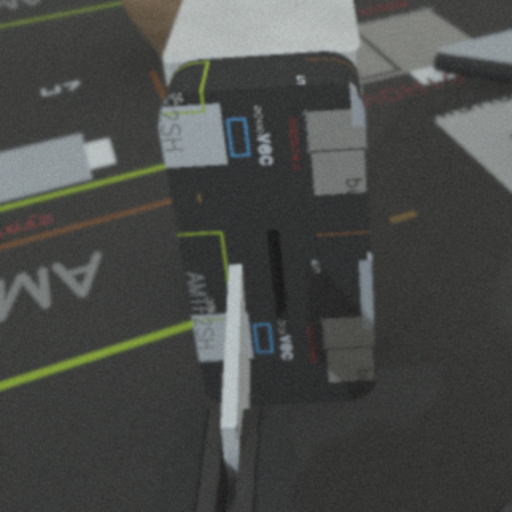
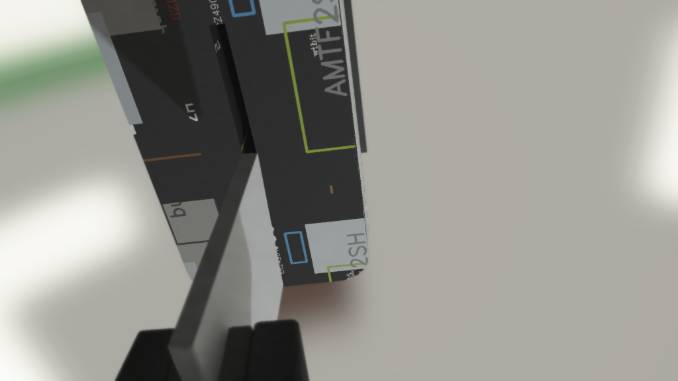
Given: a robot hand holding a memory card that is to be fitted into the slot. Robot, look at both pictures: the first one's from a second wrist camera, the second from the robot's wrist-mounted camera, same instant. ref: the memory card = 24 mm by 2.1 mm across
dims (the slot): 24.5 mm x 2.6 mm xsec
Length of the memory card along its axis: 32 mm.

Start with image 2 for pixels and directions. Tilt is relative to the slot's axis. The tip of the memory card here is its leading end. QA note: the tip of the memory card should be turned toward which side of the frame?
Left

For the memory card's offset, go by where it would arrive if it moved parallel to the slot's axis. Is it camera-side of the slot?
No.

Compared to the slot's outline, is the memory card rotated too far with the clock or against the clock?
with

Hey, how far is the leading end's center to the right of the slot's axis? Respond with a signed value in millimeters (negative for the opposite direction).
10

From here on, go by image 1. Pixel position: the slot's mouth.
(277, 276)

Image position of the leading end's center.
(239, 316)

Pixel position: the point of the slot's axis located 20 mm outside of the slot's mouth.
(275, 350)

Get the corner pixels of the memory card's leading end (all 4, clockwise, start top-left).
(229, 264), (241, 263), (249, 365), (238, 365)

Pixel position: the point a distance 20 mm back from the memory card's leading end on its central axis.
(236, 412)

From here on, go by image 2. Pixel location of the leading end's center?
(264, 224)

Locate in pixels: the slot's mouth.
(235, 96)

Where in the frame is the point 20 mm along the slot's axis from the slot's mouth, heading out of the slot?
(212, 153)

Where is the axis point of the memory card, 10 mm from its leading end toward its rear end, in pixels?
(252, 271)

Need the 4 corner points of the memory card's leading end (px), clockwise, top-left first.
(242, 153), (257, 152), (283, 283), (270, 284)

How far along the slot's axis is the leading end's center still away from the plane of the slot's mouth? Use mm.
22 mm

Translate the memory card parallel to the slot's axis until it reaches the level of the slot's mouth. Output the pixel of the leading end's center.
(277, 149)

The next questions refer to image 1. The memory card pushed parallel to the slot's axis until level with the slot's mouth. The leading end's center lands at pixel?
(247, 235)
